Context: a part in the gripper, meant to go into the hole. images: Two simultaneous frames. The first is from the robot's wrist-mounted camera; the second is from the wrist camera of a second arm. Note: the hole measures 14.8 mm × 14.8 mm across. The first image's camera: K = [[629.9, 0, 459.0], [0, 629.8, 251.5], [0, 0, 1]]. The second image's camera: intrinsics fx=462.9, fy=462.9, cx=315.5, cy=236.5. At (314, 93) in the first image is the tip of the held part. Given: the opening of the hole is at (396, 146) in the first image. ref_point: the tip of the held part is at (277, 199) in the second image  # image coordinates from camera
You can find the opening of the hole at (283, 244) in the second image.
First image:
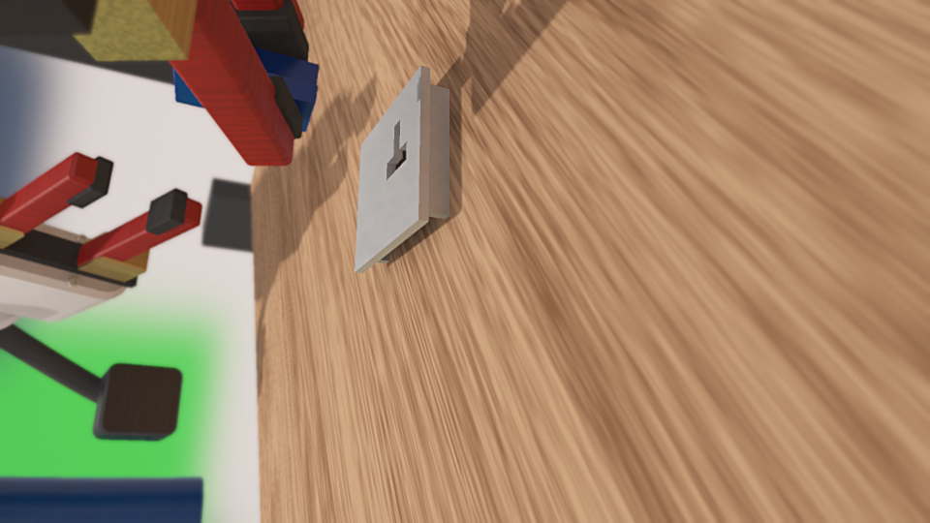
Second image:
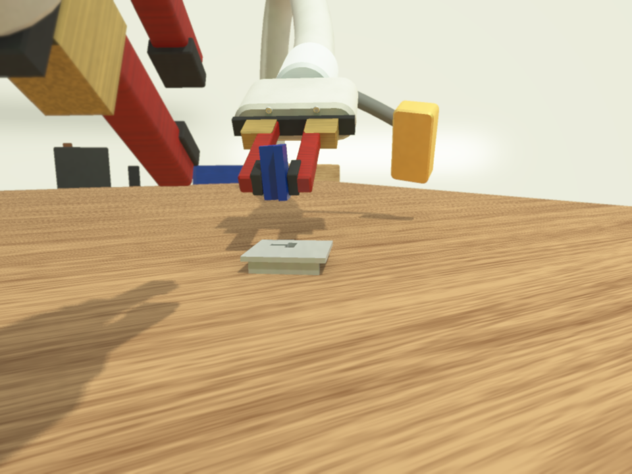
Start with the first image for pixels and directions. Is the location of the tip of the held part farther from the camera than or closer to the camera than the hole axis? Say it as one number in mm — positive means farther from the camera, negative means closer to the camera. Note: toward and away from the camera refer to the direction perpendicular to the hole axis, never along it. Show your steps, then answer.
The first image: tip at (314, 93), hole at (396, 146)
The second image: tip at (277, 199), hole at (283, 244)
Let g be the gap along the axis, d the offset away from the first image's camera, and s the offset downward in the first image
s ≈ -8.4 mm
In the first image it looks 22.6 mm out along the axis: 0.95 g + 0.31 d + 0.01 s = 22.6
In the second image it looks -3.0 mm across the axis (right is positive): -0.66 d + 0.75 s = -3.0
Solving: g = 25.5 mm, d = -5.0 mm
Answer: -5.0
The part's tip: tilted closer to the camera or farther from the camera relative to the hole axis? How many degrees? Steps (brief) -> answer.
If it were straight, the part would be seen about 80° from end-on
It's seen about 86° from end-on
Its tail end leans 86 - 80 = 6° farther from the camera, so its tip points closer to the camera
Answer: 6 deg closer
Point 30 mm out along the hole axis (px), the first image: (287, 121)
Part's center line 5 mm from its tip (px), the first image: (294, 88)
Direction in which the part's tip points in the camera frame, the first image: [0.93, 0.17, 0.33]
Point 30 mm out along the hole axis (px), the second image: (282, 192)
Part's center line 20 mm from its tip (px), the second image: (273, 165)
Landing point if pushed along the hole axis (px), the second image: (278, 242)
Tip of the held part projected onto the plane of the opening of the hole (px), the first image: (408, 117)
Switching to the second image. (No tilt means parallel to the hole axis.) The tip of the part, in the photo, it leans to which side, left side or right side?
right
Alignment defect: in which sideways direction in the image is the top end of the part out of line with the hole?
Left
